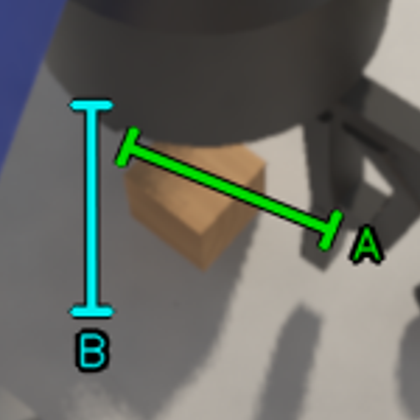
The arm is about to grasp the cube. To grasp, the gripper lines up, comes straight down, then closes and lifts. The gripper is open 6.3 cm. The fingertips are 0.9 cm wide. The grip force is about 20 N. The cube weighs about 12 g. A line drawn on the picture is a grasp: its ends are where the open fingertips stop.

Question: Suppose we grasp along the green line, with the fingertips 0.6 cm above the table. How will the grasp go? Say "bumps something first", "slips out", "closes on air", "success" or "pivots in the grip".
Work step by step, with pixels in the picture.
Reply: Open fingertips: (127, 146) and (330, 230)
Way in: clear.
The fingers overlap it by 2.1 cm from their tips.
Width at the pads: 2.9 cm
Once gripped, the pads press on it about 10° from head-on.
Weight: about 12 g
Center of mass: (196, 190), 0.8 cm horizontally from the middle of where it's gripped
The pads can hold that.
Answer: success
